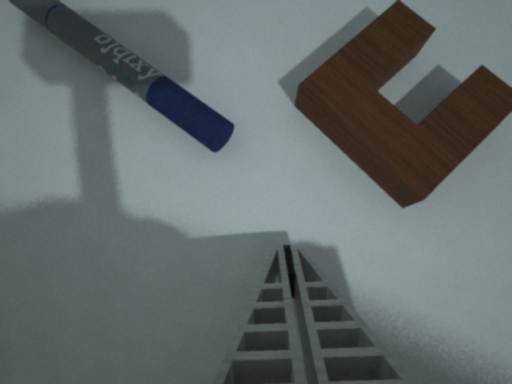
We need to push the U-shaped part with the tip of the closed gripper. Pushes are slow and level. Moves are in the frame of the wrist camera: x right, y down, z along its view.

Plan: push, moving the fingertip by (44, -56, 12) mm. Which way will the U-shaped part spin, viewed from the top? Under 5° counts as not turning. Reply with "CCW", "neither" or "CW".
neither

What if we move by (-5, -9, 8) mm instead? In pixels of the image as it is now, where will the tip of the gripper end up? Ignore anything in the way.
(272, 232)

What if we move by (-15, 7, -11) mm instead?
(251, 279)

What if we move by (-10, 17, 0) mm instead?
(262, 296)

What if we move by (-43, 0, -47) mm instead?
(143, 294)
